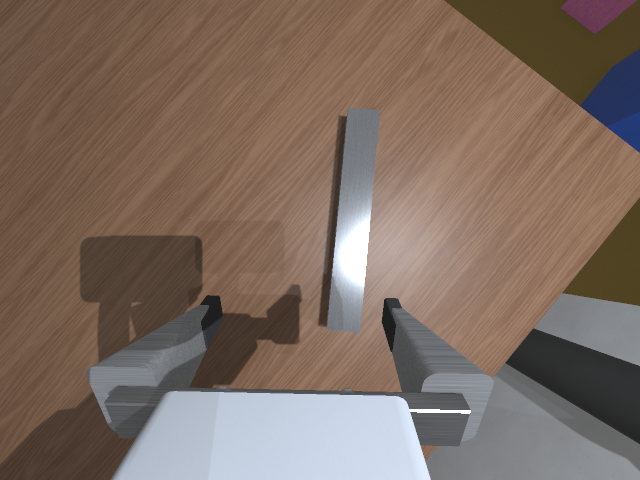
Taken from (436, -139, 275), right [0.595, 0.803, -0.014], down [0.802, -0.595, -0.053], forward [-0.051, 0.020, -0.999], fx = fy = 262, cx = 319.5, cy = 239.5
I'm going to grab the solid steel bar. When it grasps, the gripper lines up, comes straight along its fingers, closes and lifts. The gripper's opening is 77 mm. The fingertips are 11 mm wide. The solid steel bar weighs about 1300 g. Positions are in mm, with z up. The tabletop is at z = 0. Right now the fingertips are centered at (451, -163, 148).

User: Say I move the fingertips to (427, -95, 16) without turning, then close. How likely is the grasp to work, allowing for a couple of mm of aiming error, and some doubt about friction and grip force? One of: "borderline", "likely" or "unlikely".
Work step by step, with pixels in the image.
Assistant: Open fingertips: (314, 219) and (392, 220)
Their height above the table: 16 mm
Way in: clear.
The fingers overlap it by 12 mm from their tips.
Width at the pads: 32 mm
Once gripped, the pads press on it about 5° from head-on.
Weight: about 1300 g
Center of mass: (352, 219)
The pads can hold that.
Answer: likely

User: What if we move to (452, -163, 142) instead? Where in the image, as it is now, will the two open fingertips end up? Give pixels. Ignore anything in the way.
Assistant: (228, 306) and (381, 309)

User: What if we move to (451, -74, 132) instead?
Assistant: (363, 205) and (504, 206)

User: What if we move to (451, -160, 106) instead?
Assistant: (251, 291) and (371, 293)
